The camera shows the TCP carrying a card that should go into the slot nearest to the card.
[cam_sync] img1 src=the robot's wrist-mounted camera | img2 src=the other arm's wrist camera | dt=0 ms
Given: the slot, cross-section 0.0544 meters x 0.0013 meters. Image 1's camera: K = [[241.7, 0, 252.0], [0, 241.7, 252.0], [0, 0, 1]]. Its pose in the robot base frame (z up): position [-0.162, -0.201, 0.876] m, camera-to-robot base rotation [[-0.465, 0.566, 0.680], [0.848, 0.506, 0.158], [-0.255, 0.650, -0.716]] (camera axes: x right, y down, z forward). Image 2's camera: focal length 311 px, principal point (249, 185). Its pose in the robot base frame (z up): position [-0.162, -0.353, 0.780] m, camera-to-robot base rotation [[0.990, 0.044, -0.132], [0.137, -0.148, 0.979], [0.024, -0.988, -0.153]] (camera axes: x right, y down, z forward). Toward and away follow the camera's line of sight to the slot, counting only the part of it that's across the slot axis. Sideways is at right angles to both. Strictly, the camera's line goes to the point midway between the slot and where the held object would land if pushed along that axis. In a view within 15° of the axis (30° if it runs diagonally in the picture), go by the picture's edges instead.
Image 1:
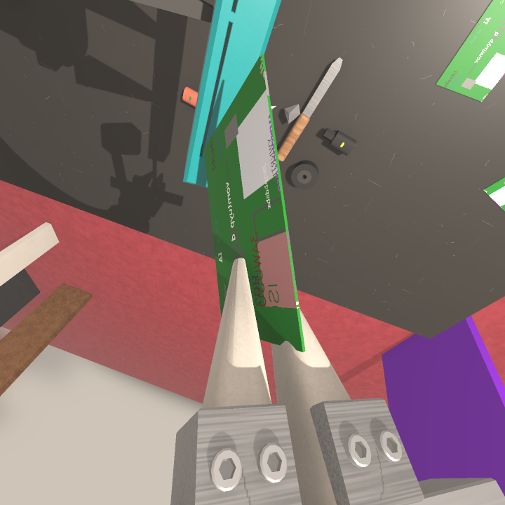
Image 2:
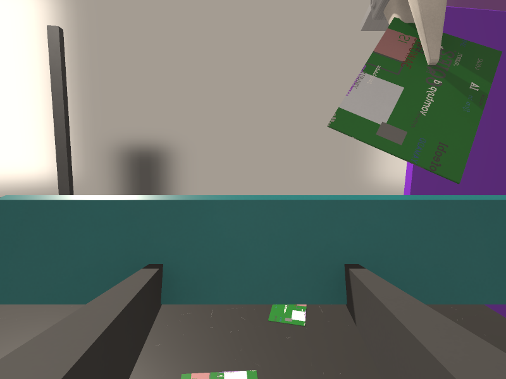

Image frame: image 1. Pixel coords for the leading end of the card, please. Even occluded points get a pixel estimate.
(226, 112)
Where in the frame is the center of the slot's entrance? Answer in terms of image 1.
(213, 101)
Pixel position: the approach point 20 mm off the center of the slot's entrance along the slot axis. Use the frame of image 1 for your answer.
(213, 118)
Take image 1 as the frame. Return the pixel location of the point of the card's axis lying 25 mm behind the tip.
(233, 173)
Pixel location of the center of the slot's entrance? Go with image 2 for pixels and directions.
(408, 197)
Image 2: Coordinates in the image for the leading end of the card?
(389, 153)
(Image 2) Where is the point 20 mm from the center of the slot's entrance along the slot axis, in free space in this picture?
(402, 146)
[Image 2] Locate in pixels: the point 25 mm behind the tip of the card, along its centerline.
(408, 112)
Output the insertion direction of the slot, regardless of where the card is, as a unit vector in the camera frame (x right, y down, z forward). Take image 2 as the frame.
[0.00, 0.97, -0.23]
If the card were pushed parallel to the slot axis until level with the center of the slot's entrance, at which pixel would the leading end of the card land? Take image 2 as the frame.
(394, 199)
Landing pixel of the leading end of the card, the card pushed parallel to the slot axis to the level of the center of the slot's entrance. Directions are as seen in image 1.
(225, 97)
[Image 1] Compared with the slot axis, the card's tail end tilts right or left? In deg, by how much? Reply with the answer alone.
3 degrees right
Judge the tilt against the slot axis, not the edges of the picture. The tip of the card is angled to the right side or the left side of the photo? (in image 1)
It is angled to the left side.
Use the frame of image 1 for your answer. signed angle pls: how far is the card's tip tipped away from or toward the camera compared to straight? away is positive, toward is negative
-34°
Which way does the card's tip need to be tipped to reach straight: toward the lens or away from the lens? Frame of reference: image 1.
Away from the lens, by 34°.
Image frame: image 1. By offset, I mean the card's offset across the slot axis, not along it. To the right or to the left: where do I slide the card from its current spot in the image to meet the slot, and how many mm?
To the left, 5 mm
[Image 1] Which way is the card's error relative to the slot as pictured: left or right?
Right
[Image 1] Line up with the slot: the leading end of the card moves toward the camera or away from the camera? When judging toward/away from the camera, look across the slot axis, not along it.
Away
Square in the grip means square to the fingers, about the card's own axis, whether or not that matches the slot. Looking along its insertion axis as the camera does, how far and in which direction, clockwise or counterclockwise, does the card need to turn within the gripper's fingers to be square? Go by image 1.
It needs to turn 9° counterclockwise in the fingers.
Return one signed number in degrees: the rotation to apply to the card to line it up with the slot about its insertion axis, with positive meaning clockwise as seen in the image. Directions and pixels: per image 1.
-5
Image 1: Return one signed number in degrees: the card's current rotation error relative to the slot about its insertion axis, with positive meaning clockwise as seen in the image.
5
